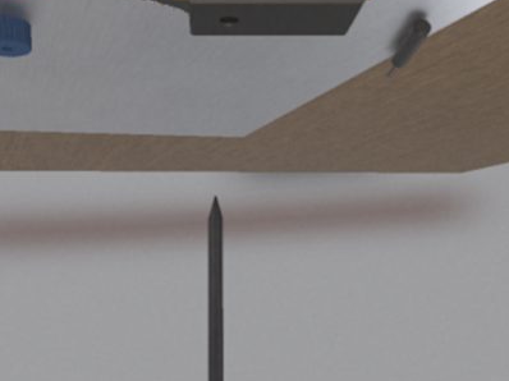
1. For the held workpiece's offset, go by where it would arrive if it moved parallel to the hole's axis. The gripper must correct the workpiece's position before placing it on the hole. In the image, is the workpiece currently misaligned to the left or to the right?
To the left
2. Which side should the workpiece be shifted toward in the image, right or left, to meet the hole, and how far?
Right, 2 mm
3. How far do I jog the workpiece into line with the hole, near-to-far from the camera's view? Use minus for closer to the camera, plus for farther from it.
-1 mm
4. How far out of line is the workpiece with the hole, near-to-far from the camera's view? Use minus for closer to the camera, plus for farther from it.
+1 mm
